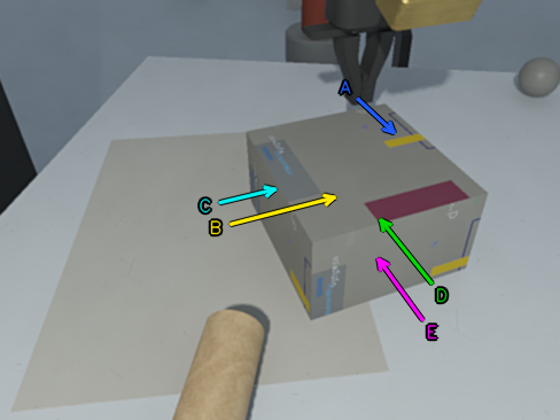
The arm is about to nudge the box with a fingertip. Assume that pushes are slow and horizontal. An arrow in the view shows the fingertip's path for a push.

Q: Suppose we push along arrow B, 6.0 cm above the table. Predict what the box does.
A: It slides, and turns counterclockwise by about 10° (seen from above).
